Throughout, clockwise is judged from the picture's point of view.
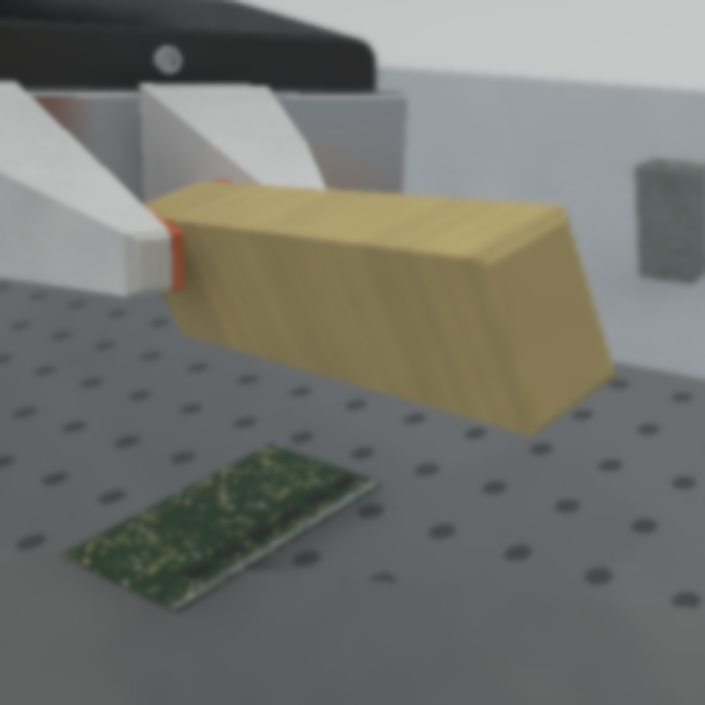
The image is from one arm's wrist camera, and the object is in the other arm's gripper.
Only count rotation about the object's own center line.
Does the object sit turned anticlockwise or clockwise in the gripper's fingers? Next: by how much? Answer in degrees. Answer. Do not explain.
18.9° anticlockwise
